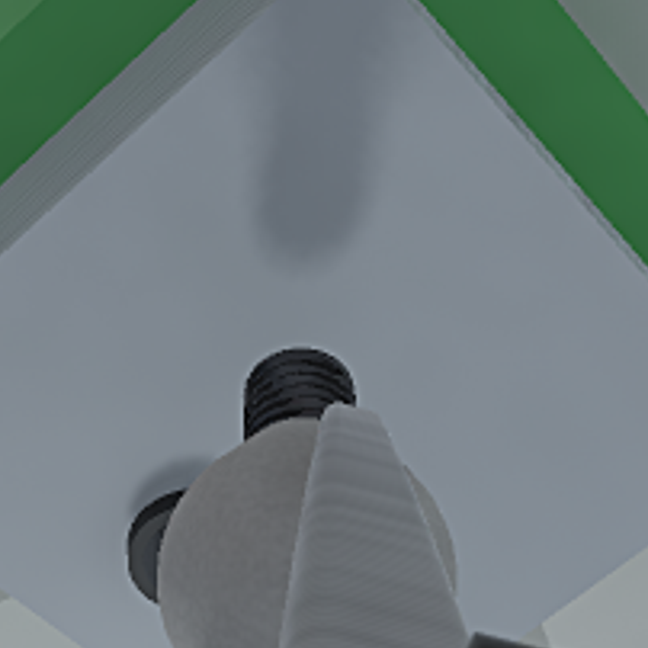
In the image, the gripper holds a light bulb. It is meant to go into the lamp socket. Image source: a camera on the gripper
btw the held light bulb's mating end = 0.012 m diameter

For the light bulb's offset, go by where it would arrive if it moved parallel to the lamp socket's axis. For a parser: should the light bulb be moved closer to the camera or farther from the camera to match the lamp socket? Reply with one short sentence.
It should be moved farther from the camera.
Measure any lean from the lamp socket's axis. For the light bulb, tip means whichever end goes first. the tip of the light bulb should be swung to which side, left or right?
left
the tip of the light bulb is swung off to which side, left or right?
right
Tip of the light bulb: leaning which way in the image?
Right
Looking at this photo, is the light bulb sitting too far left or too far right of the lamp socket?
It's sitting too far right.
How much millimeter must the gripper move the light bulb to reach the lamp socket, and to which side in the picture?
14 mm to the left
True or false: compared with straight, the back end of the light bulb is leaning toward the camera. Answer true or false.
false
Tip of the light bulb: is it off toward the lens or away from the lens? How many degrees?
Toward the lens, 6°
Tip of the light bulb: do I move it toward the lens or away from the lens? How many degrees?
Away from the lens, 6°
